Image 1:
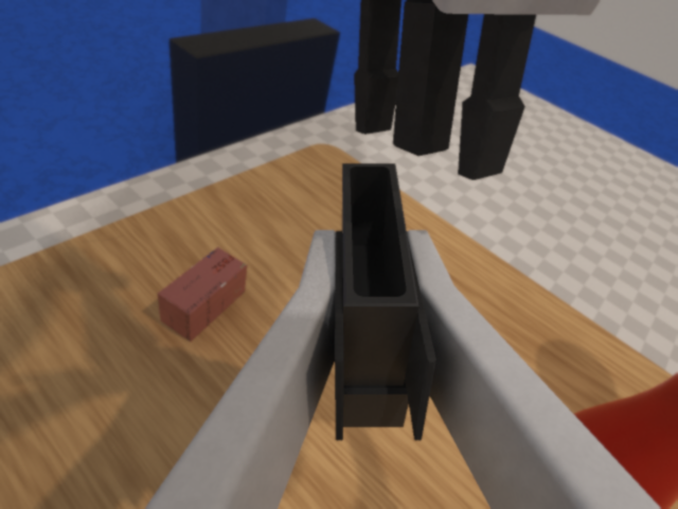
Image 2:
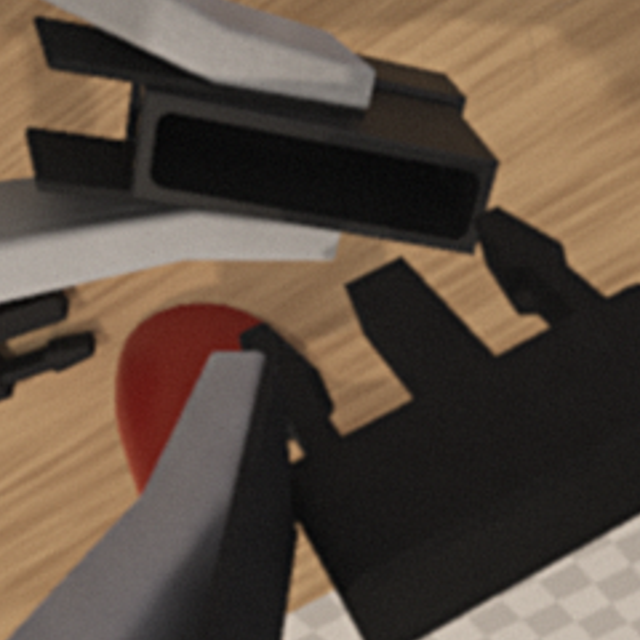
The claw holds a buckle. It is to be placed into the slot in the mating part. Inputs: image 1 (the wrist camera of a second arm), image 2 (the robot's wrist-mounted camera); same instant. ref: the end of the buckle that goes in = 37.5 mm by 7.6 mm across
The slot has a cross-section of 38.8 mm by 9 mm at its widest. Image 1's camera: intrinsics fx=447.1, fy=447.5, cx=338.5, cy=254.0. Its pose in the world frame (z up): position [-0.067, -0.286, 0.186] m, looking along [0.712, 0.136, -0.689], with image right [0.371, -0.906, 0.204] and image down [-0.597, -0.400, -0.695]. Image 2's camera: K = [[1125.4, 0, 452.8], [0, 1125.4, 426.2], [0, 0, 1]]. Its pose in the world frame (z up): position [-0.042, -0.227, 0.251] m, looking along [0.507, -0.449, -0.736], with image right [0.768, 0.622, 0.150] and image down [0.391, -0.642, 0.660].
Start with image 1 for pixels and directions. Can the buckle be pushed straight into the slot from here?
Not yet. Swing the buckle's rear end 14 degrees towards the camera, pivoting on its leading end. Twist it 32 degrees clockwise, as seen from its rear end. Shift the buckle 7.3 mm left and 8.7 mm towards the camera. Then slide it straight in.
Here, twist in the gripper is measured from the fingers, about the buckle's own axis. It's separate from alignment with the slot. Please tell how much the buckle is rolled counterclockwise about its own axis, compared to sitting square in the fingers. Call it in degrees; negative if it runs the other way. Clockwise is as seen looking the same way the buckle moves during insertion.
16
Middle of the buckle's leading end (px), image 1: (420, 149)
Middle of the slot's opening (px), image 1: (374, 221)
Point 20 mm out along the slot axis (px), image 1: (380, 129)
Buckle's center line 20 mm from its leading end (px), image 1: (433, 32)
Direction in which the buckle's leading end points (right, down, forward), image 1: [-0.02, 0.86, 0.51]
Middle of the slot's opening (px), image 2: (320, 179)
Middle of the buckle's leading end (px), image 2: (380, 294)
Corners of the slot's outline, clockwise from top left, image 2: (157, 109), (484, 173), (465, 242), (147, 186)
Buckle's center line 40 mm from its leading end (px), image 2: (550, 492)
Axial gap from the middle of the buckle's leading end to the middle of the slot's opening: 11.7 mm
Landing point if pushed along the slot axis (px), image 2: (366, 256)
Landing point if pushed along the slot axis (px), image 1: (413, 198)
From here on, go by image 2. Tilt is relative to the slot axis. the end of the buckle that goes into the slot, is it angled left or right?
left
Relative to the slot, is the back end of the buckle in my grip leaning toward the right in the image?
Yes
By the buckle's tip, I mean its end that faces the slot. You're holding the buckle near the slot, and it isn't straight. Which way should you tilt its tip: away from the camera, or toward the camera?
away
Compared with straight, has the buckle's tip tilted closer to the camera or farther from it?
Closer to the camera.
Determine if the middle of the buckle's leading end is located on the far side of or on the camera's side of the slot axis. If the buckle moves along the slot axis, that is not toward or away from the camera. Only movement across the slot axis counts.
Far side
